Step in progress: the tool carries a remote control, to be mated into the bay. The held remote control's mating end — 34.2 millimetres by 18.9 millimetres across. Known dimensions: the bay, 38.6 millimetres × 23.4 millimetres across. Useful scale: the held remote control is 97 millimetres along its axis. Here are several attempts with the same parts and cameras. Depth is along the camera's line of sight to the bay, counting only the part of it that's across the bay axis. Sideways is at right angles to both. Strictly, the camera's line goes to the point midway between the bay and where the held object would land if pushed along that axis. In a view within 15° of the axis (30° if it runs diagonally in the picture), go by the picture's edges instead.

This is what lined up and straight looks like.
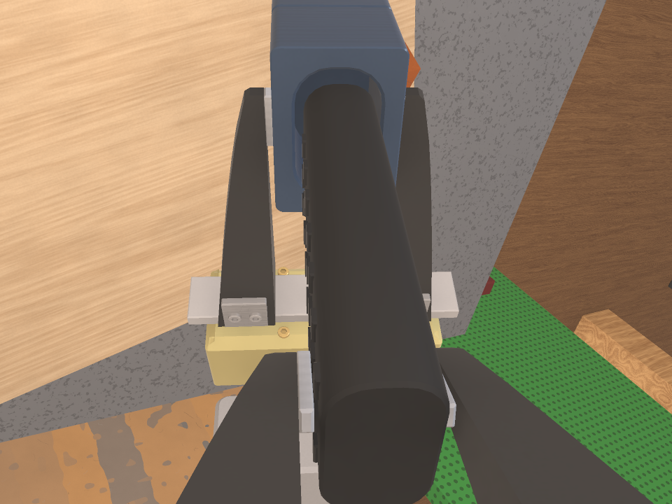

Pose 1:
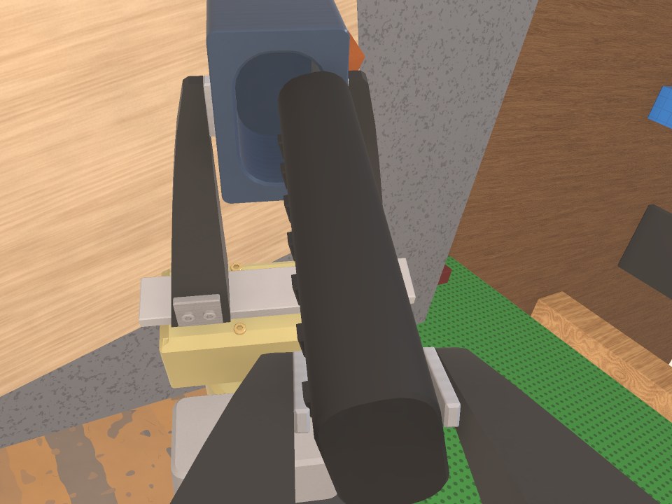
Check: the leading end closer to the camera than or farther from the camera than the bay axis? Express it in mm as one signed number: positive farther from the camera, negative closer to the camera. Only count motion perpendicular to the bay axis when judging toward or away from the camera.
3
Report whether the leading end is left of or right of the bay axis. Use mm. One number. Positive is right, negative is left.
10
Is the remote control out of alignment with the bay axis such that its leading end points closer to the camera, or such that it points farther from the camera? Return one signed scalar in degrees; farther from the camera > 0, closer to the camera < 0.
-2.5
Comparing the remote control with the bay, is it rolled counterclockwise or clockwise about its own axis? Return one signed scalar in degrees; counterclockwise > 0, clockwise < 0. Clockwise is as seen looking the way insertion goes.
13.0
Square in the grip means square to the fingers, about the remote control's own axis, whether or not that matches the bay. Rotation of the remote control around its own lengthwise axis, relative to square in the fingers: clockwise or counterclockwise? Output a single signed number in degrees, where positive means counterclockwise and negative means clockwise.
12.8
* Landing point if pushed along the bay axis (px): (319, 123)
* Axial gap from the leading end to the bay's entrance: 4 mm

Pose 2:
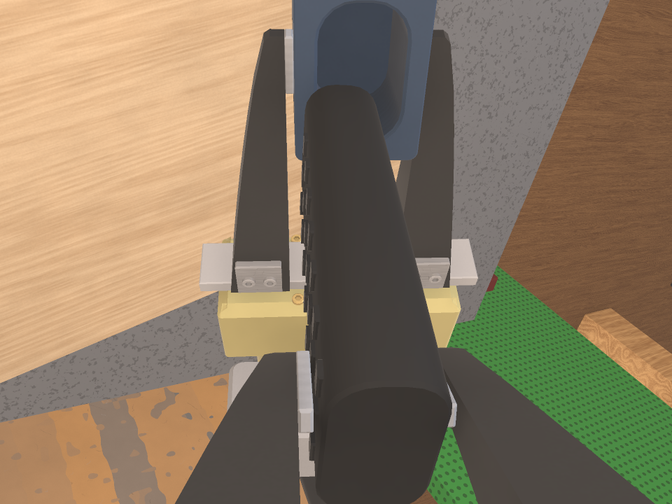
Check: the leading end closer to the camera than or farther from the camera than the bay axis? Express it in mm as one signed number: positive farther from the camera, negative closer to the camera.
14
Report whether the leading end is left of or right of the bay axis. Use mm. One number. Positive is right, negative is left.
-9
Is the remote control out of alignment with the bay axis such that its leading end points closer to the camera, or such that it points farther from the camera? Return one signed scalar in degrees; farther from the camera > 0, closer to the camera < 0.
0.0
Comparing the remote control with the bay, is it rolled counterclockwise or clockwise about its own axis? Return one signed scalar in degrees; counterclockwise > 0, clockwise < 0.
-3.0
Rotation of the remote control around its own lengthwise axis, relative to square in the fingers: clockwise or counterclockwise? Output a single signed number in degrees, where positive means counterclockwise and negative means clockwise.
-3.0
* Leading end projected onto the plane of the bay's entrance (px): (336, 132)
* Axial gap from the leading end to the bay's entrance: 6 mm

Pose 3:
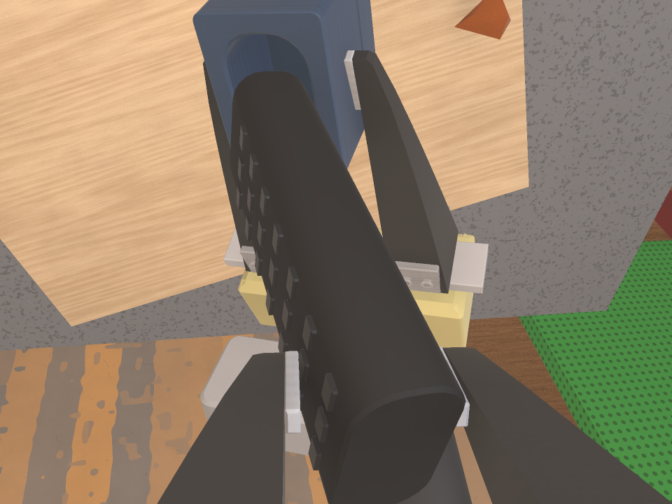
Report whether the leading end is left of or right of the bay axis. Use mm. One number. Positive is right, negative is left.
2
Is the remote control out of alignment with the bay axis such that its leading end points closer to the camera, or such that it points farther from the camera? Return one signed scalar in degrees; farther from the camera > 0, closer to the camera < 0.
19.4
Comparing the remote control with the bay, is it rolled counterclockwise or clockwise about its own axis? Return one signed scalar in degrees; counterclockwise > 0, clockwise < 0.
-16.8
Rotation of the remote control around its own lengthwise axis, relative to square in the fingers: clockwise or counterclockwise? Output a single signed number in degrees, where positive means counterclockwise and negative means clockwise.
-6.7
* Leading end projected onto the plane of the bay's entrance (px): (282, 105)
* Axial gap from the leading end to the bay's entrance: 13 mm

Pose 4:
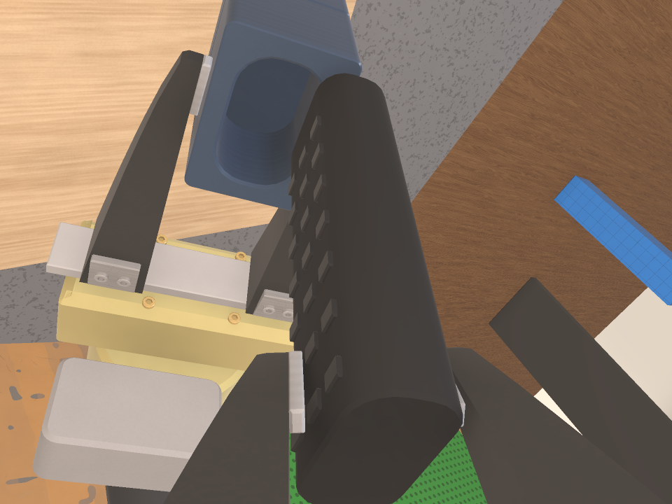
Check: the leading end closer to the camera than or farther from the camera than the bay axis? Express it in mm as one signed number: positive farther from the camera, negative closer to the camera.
2
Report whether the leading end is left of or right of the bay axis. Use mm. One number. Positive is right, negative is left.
18
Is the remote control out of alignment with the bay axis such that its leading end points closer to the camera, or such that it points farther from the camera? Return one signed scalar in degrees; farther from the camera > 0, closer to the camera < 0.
0.5
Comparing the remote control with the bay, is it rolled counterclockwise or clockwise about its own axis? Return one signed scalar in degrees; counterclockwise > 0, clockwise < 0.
0.2
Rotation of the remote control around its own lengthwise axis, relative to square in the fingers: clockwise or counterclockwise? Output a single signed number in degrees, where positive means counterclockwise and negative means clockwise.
-18.8
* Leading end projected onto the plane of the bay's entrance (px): (336, 128)
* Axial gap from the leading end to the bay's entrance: 2 mm

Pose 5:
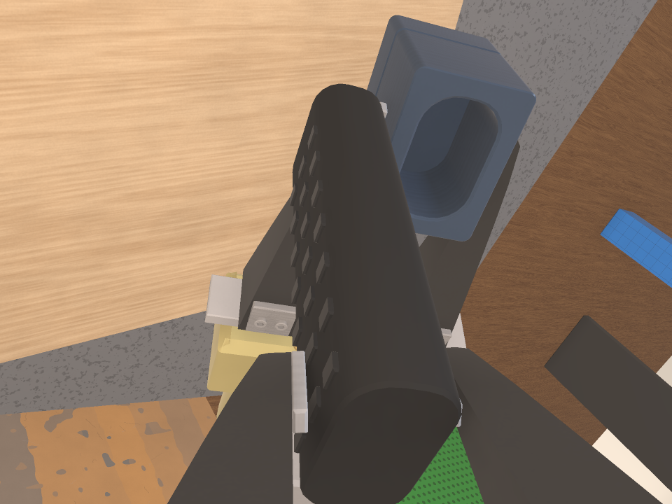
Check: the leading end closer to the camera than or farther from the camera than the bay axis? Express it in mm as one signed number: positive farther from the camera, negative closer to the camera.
-19
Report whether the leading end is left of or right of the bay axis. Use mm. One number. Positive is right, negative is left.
-27
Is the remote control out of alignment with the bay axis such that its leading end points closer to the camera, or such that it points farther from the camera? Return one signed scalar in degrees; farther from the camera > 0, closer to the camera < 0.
-1.9
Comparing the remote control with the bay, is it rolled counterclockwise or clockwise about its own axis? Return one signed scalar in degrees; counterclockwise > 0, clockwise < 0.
-1.8
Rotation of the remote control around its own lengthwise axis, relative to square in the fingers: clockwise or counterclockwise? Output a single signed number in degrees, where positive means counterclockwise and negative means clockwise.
-15.7
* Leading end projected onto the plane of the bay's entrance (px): (335, 138)
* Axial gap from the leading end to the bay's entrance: 2 mm

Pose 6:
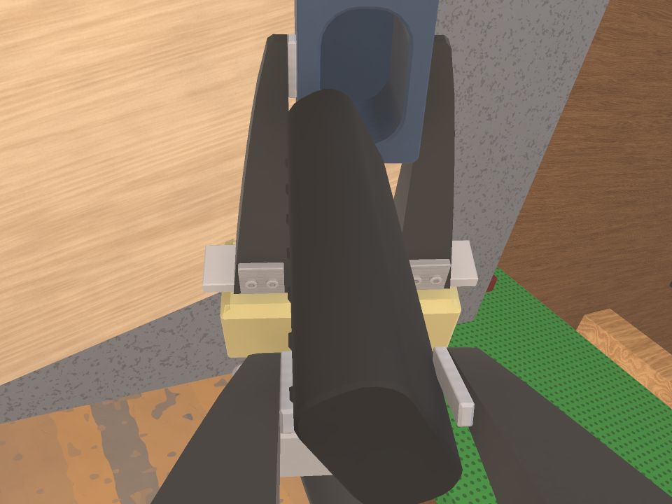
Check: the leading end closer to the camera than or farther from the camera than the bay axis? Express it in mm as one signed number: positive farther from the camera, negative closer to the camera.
13
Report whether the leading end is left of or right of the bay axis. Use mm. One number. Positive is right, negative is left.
-10
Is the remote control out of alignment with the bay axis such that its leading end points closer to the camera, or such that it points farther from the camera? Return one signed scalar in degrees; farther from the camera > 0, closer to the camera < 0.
0.5
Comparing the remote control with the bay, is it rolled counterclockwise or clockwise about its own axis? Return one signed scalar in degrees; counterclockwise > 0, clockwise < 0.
28.1
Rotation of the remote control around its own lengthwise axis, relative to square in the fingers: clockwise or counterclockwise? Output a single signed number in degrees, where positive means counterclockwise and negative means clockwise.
28.1
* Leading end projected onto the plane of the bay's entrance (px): (335, 132)
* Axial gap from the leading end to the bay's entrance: 8 mm

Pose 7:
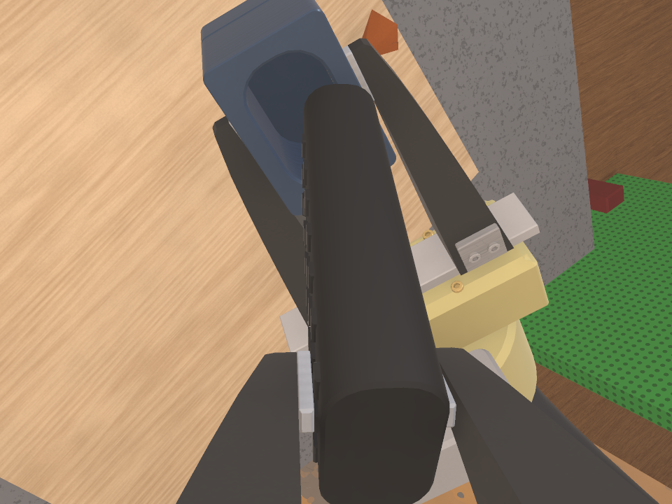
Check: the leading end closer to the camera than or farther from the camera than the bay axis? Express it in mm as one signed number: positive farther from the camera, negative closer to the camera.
6
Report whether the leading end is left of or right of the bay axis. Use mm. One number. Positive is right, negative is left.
6
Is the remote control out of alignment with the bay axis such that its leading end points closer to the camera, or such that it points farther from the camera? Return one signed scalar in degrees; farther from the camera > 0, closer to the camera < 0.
-2.4
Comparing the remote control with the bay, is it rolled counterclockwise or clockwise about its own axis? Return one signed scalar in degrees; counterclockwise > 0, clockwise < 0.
-28.1
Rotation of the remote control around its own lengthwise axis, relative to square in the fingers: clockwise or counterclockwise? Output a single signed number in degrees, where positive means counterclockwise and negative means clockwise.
0.0
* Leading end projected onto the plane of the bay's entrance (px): (334, 133)
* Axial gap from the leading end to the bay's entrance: 6 mm
